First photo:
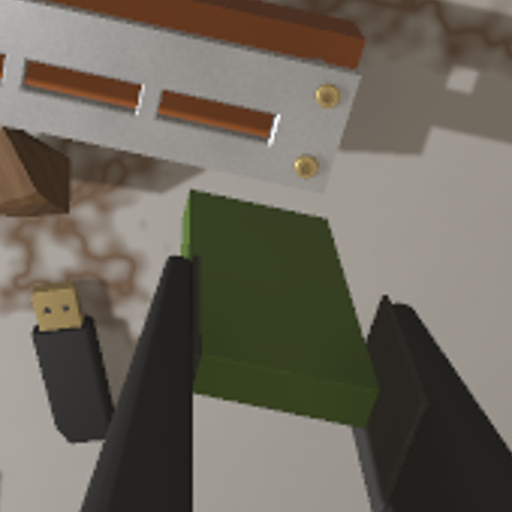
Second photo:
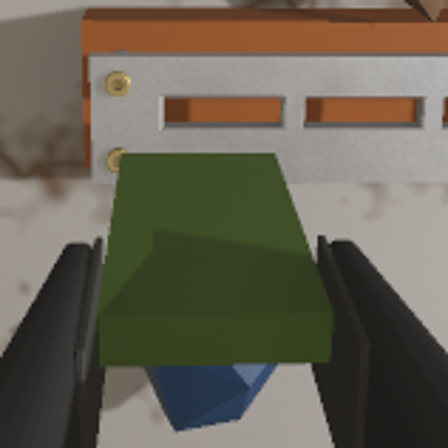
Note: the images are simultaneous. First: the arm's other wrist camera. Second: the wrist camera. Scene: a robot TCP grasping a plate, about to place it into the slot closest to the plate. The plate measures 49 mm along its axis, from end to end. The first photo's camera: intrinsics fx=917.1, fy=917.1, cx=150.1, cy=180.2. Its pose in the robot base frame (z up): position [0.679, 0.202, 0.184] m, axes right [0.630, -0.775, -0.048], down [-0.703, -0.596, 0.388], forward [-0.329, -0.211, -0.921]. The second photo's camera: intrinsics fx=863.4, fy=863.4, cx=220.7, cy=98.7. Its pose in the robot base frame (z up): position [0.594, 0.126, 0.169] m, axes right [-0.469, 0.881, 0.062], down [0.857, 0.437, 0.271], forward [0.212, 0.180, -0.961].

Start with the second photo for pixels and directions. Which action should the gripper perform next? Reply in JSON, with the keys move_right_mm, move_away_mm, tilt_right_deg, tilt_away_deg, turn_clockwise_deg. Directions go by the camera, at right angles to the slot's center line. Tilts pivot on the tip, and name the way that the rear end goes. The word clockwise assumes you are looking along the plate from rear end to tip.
{"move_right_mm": 6.0, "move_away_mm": 3.9, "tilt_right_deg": 0, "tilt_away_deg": 0, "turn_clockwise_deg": 0}
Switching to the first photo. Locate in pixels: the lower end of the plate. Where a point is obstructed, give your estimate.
x=254, y=218
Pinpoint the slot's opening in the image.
x=216, y=117
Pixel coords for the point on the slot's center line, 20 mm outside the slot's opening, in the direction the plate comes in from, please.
x=218, y=151
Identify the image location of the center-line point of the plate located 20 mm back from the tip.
x=262, y=275
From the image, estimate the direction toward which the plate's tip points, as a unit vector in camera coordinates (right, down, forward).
[0.05, -0.39, 0.92]
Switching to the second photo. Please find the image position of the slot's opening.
x=223, y=113
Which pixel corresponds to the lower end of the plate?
x=198, y=170
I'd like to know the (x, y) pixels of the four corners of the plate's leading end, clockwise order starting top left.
x=120, y=153, x=274, y=152, x=273, y=187, x=121, y=188
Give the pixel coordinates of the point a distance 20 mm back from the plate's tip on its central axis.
x=203, y=223
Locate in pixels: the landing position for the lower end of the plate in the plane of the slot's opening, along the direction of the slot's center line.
x=190, y=99
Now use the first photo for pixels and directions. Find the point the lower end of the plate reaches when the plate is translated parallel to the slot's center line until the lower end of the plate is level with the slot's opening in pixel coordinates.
x=243, y=136
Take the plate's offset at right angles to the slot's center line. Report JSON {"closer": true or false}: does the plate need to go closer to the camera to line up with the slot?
{"closer": true}
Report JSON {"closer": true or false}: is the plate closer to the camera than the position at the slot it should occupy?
{"closer": false}
